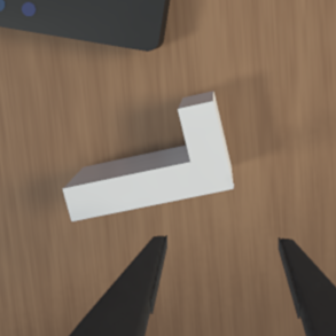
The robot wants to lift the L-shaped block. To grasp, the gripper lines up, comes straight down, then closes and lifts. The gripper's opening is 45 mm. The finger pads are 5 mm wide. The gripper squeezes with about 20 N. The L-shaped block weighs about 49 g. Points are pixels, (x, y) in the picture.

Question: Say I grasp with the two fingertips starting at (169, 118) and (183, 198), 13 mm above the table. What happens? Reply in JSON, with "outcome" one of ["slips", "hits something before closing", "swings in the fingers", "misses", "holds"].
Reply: {"outcome": "holds"}
